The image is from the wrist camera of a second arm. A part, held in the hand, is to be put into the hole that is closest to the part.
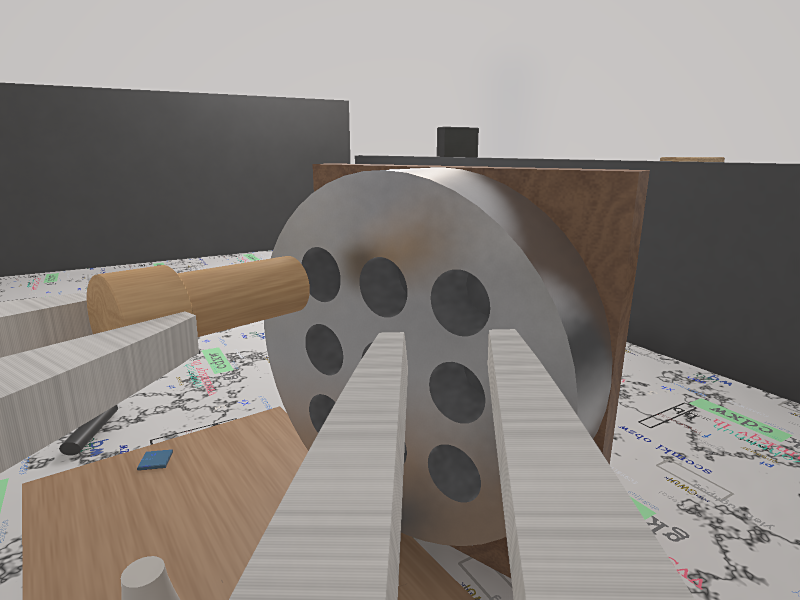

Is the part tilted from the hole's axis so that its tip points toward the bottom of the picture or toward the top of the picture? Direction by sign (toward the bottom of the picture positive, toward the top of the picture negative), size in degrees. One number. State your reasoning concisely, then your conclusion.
Tip at (291, 283)
50 mm back along its center line: (193, 304)
If it were straight, that would be at (198, 308)
The difference has a component of 5.1 px toward the top of the picture
At about 2.43 px/mm, that's 5.1 / 2.43 = 2.1 mm
Its tail end leans asin(2.1 / 50) = 2° that way, so its tip points toward the bottom of the picture
=> 2

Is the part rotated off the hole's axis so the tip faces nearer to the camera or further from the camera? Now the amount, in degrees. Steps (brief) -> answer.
Tip at (291, 283)
50 mm back along its center line: (193, 304)
If it were straight, that would be at (198, 308)
The difference has a component of 3.4 px further from the camera
At about 1.24 px/mm, that's 3.4 / 1.24 = 2.7 mm
Its tail end leans asin(2.7 / 50) = 3° that way, so its tip points nearer to the camera
=> 3 degrees nearer

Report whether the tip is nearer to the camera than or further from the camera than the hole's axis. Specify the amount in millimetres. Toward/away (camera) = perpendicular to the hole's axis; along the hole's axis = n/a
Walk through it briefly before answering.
Tip at (291, 283), hole at (320, 274)
Gap along the axis ≈ 25.4 mm
Pushed straight in, it lands at (328, 274)
Its miss has a component of 8.5 px nearer to the camera
Scale that way ≈ 1.28 px/mm
Offset = 8.5 / 1.28 = 6.6 mm
=> 6.6 mm nearer
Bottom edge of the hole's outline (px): (327, 301)
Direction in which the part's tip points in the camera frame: [0.66, -0.19, 0.73]
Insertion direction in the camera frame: [0.61, -0.23, 0.76]
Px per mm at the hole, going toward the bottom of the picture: 1.9
